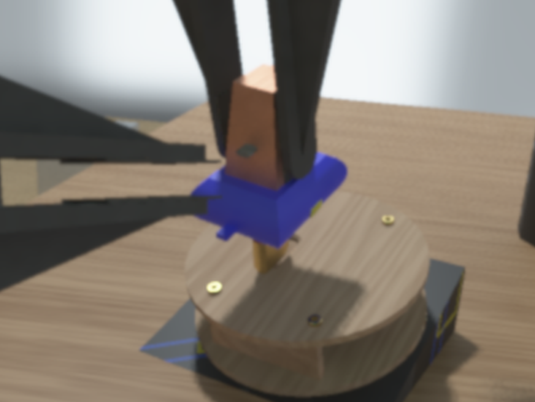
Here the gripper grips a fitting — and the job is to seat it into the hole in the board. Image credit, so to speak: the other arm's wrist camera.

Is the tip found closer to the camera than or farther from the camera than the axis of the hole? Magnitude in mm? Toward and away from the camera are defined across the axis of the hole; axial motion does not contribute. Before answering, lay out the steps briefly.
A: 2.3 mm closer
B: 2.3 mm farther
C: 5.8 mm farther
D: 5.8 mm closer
Tip at [271, 261], hole at [279, 250]
Gap along the axis ≈ 0.4 mm
Pushed straight in, it lands at [271, 262]
Its miss has a component of 10.3 px closer to the camera
Scale that way ≈ 1.78 px/mm
Offset = 10.3 / 1.78 = 5.8 mm
Final answer: D
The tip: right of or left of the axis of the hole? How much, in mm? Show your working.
Tip at [271, 261], hole at [279, 250]
Gap along the axis ≈ 0.4 mm
Pushed straight in, it lands at [271, 262]
Its miss has a component of 9.0 px left
Scale that way ≈ 2.94 px/mm
Offset = 9.0 / 2.94 = 3.1 mm
Final answer: 3.1 mm left
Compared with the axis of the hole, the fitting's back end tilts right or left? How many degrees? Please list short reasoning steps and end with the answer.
Tip at [271, 261]
50 mm back along its center line: [268, 128]
If it were straight, that would be at [254, 126]
The difference has a component of 13.6 px right
At about 3.44 px/mm, that's 13.6 / 3.44 = 4.0 mm
Its back end leans asin(4.0 / 50) = 5° that way, so its tip points left
Final answer: 5° right
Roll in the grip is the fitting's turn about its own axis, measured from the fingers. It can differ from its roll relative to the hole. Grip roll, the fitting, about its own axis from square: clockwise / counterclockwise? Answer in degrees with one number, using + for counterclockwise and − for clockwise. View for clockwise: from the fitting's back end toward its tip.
+4
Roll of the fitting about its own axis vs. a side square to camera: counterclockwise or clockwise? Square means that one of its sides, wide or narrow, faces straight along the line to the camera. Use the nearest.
Clockwise
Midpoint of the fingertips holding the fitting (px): [268, 165]
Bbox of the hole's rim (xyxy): [260, 234, 298, 267]
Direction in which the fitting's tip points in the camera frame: [-0.02, 0.80, 0.60]
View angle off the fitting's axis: 50°
